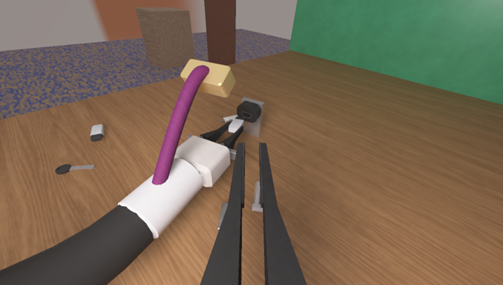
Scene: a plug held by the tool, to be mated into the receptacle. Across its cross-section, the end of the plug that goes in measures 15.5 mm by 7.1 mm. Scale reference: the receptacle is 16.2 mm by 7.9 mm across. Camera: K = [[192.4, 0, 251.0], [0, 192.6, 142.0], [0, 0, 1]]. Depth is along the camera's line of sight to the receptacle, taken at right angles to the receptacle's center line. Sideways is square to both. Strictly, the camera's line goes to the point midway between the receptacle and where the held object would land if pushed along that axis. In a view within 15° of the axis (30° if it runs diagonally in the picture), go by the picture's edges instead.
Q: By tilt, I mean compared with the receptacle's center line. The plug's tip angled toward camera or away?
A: away
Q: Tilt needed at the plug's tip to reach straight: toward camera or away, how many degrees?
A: Toward, 13°
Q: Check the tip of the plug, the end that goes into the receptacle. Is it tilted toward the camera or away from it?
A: Away from it
